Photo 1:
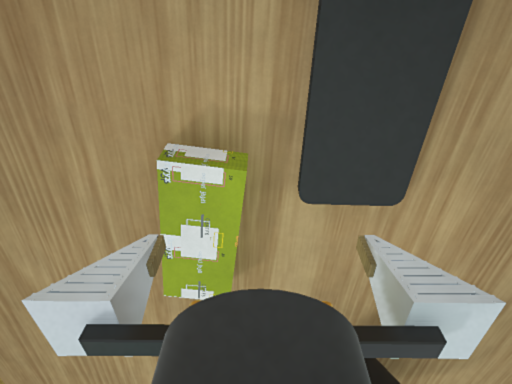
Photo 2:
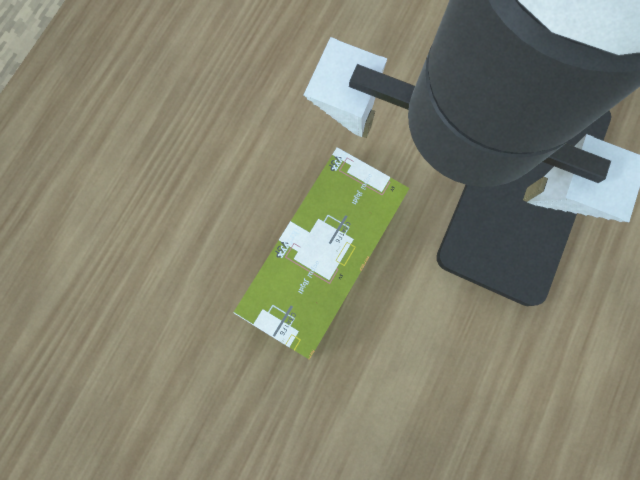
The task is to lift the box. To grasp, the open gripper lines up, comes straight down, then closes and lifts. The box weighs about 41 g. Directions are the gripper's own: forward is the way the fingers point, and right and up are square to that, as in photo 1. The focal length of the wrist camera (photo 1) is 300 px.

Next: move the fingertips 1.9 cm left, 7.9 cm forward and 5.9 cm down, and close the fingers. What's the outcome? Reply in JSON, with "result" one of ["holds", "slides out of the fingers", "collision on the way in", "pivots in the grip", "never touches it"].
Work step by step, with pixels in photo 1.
Open fingertips: (180, 229) and (290, 229)
Their height above the table: 0.5 cm
Way in: a finger hits the box at (171, 243).
Answer: {"result": "collision on the way in"}

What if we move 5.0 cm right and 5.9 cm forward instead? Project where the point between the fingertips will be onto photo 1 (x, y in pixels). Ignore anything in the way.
(343, 174)

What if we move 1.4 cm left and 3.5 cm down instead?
(232, 293)
